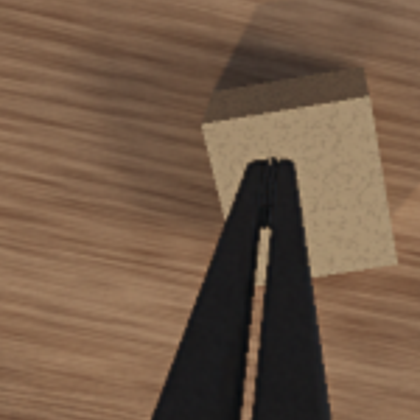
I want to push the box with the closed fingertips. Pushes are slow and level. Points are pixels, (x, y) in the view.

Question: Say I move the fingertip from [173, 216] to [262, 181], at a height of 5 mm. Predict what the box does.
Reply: It slides along with almost no turn.
